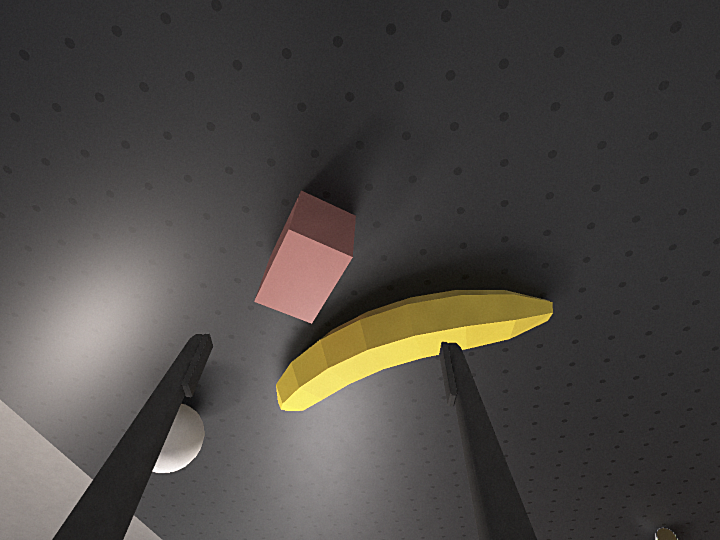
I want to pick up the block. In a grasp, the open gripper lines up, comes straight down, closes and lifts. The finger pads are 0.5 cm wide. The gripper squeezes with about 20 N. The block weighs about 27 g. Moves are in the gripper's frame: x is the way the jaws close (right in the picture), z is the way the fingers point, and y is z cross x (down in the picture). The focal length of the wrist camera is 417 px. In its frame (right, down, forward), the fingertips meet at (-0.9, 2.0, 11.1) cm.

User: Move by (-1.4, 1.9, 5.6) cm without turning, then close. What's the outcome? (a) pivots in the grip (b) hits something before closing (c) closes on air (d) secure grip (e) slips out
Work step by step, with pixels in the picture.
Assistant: Open fingertips: (229, 270) and (381, 275)
Their height above the table: 2.4 cm
Way in: clear.
The fingers overlap it by 0.7 cm from their tips.
Width at the pads: 2.9 cm
Once gripped, the pads press on it about 25° from head-on.
Weight: about 27 g
Center of mass: (306, 257), 0.2 cm horizontally from the middle of where it's gripped
The pads can hold that.
Answer: d

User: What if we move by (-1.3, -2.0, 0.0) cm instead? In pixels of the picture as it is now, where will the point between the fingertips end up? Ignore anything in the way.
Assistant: (270, 283)

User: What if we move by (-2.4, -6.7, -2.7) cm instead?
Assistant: (84, 116)

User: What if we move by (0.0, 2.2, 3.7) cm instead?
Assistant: (337, 310)
